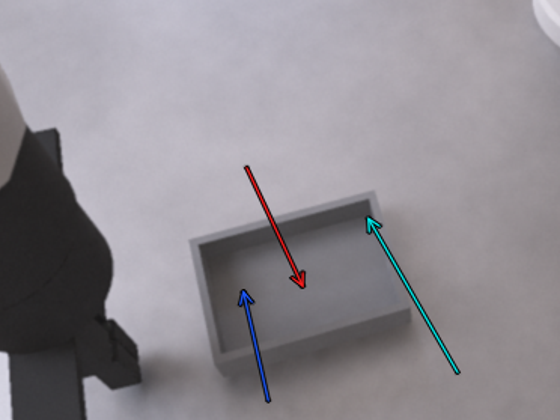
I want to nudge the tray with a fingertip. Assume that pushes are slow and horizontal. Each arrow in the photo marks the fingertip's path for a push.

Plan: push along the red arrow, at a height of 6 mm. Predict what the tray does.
It slides along with almost no turn.
